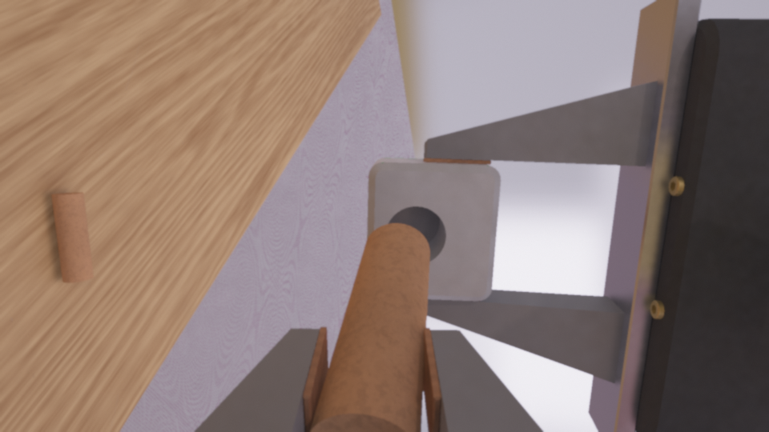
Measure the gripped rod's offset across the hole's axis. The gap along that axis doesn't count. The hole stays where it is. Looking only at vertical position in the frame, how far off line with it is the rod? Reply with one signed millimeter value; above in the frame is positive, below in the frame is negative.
-1 mm

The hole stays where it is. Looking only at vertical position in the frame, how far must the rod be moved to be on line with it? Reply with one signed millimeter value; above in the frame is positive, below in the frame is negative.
+1 mm

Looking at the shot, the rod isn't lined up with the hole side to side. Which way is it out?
Left

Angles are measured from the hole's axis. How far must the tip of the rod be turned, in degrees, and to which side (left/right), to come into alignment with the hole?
5 degrees, left

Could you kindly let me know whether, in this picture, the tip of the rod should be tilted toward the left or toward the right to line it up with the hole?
The tip should be tilted toward the left.

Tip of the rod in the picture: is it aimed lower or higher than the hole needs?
higher
